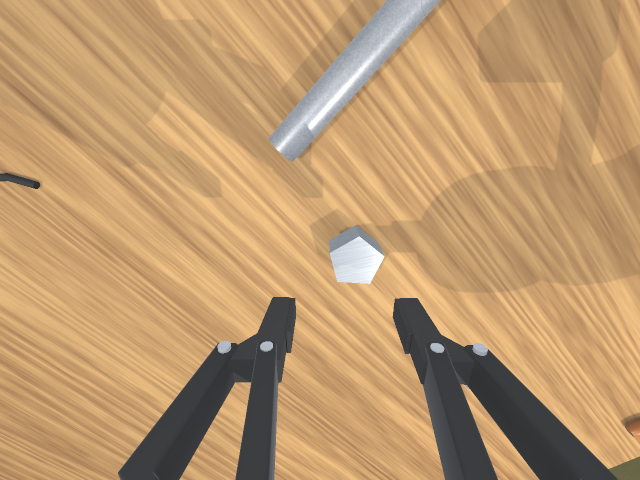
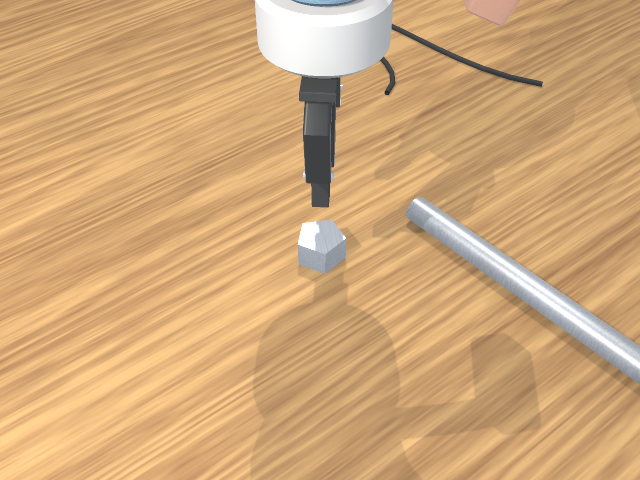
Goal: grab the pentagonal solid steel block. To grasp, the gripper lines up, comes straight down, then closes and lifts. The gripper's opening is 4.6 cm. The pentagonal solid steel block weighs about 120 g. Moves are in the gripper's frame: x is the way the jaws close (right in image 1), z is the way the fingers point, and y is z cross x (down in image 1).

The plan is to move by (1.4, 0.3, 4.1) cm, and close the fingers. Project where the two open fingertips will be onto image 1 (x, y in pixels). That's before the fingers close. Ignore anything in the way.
(325, 269) and (402, 270)

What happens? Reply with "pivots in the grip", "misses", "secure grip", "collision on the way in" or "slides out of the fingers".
misses
